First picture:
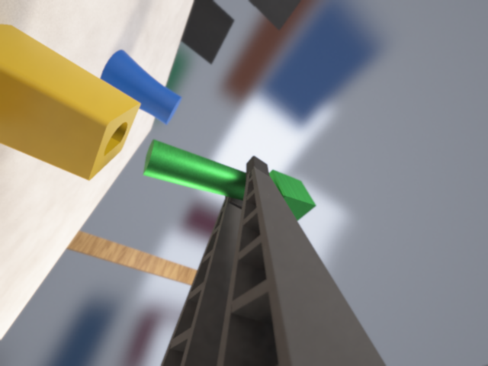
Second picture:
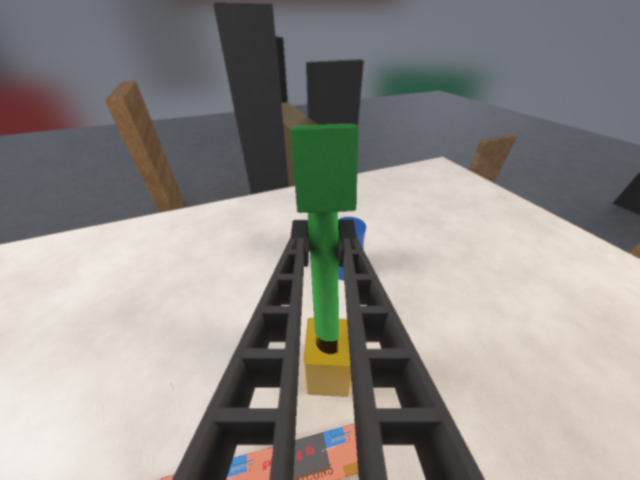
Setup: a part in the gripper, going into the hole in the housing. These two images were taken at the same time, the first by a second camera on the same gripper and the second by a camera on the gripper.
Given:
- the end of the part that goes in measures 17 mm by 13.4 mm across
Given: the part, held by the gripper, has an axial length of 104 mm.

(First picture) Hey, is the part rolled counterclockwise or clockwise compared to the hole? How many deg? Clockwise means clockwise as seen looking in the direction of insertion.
3 deg counterclockwise

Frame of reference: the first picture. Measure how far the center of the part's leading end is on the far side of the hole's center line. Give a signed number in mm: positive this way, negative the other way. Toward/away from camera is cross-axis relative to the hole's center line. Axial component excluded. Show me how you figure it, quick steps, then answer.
The first picture: tip at [147, 157], hole at [116, 139]
The second picture: tip at [329, 329], hole at [329, 339]
Let g be the gap along the axis, d the offset away from the first picture's camera, and s the offset downward in the first picture
s ≈ 0.4 mm
In the first picture it looks 13.4 mm out along the axis: 0.98 g + 0.22 d = 13.4
In the second picture it looks 5.4 mm out along the axis: 0.48 g + 0.73 d - 0.49 s = 5.4
Solving: g = 14.0 mm, d = -1.6 mm
Answer: -1.6

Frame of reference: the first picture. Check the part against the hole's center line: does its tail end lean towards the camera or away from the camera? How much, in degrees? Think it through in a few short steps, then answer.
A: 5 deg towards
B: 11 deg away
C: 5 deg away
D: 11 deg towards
If it were straight, the part would be seen about 85° from end-on
It's seen about 96° from end-on
Its tail end leans 96 - 85 = 11° away from the camera, so its tip points towards the camera
Answer: B

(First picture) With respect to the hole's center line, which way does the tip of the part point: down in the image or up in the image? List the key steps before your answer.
Tip at [147, 157]
50 mm back along its center line: [238, 184]
If it were straight, that would be at [239, 203]
The difference has a component of 17.2 px up in the image
At about 1.77 px/mm, that's 17.2 / 1.77 = 9.7 mm
Its tail end leans asin(9.7 / 50) = 11° that way, so its tip points down in the image
Answer: down
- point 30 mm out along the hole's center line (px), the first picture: [180, 173]
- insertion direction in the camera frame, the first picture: [-0.81, -0.46, -0.37]
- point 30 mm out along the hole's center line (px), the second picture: [331, 310]
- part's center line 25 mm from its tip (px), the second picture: [328, 292]
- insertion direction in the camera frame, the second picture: [0.00, 0.76, 0.65]
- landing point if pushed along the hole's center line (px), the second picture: [329, 342]
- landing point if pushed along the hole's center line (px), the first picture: [115, 140]

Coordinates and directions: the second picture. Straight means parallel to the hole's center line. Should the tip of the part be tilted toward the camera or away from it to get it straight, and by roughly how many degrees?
Away from the camera, 16°

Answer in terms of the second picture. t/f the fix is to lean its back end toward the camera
true
